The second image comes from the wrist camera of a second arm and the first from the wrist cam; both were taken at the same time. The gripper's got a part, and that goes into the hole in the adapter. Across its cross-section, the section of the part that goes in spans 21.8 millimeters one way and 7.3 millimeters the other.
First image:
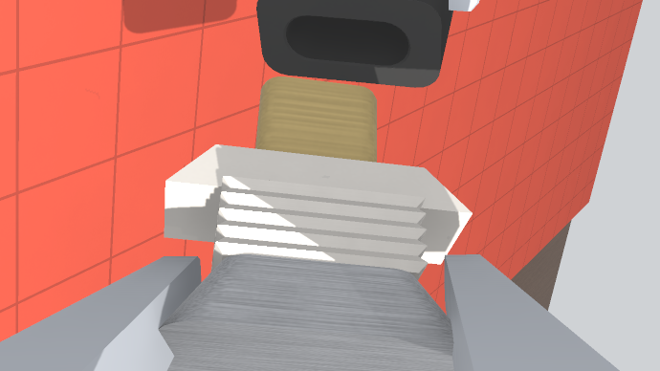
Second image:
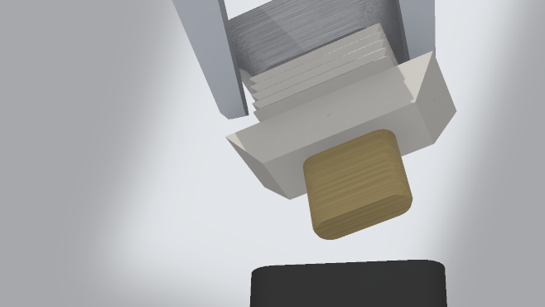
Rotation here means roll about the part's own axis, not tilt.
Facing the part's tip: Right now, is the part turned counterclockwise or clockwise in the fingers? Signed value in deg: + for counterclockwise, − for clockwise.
14
